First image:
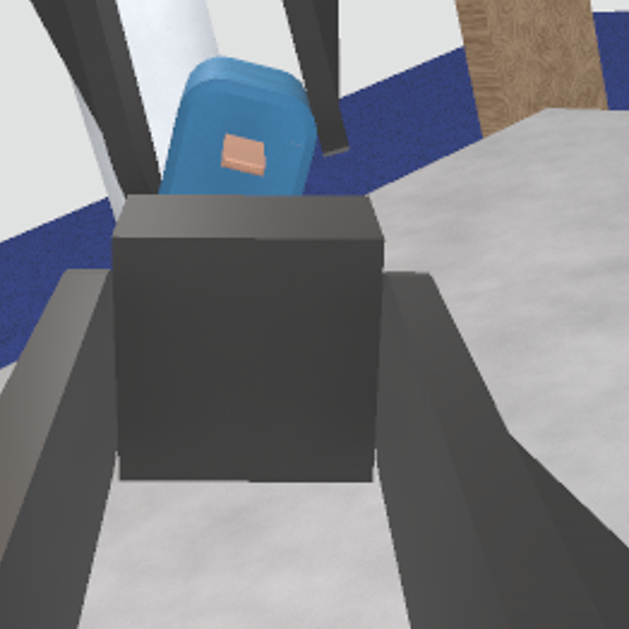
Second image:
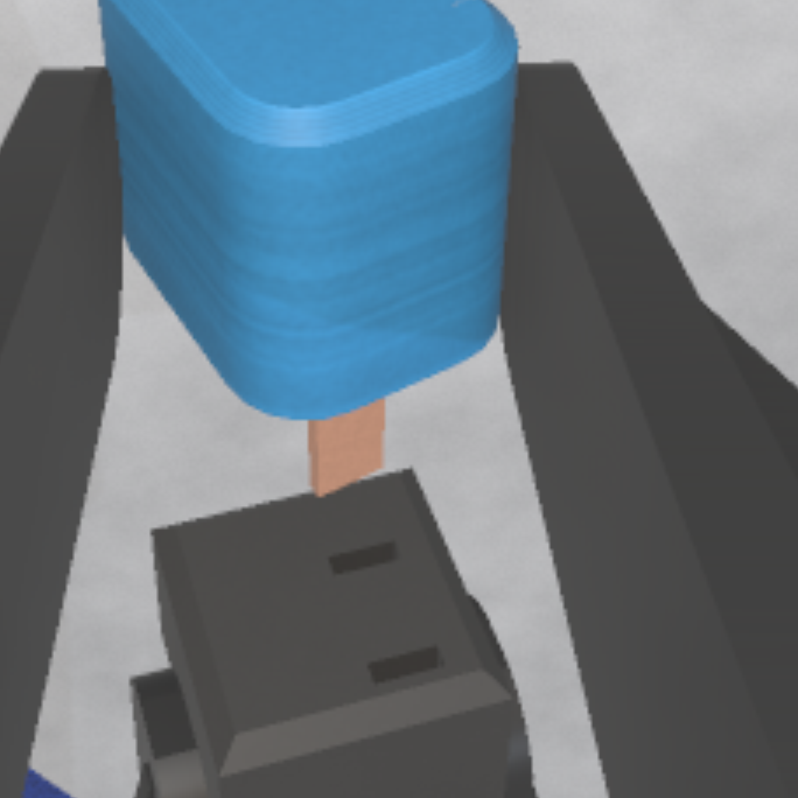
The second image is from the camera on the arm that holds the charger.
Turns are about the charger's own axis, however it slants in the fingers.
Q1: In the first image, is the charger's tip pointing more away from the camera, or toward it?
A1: Toward
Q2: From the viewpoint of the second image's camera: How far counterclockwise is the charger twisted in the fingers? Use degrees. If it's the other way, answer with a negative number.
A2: 29
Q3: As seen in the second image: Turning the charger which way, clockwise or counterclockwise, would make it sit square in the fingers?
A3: Clockwise
